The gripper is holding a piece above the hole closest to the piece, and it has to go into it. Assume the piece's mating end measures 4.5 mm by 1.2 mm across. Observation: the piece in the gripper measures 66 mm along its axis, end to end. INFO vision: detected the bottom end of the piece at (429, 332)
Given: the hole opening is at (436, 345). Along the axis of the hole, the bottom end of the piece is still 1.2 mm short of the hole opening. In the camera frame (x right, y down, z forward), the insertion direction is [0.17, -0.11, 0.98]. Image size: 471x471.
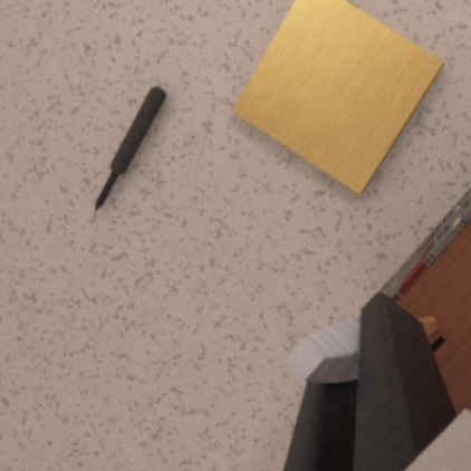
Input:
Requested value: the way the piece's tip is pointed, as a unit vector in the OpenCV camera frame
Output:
[0.38, 0.12, 0.92]
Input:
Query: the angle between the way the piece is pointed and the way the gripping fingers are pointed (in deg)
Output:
31
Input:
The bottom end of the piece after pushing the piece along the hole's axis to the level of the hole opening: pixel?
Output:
(429, 331)
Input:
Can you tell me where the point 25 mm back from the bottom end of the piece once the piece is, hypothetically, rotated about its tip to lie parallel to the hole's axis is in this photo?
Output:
(422, 367)
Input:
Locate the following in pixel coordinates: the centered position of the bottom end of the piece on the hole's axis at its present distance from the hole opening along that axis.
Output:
(436, 346)
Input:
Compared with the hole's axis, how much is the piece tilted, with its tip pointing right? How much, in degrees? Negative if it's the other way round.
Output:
+14
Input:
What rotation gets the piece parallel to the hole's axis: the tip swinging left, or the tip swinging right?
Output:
Left
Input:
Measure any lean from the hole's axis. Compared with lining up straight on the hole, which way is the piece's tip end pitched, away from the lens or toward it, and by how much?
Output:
Away from the lens, 11°
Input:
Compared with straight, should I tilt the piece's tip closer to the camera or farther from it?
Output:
Closer to the camera.
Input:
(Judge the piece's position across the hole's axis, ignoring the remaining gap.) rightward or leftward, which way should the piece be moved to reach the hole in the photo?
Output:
rightward
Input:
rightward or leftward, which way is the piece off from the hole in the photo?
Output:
leftward
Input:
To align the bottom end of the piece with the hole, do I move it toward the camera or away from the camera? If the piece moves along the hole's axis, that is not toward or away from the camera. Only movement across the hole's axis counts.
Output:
Away
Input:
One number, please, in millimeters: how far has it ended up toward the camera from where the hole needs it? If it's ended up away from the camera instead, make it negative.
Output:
+3.3 mm
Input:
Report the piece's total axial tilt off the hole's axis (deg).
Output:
18
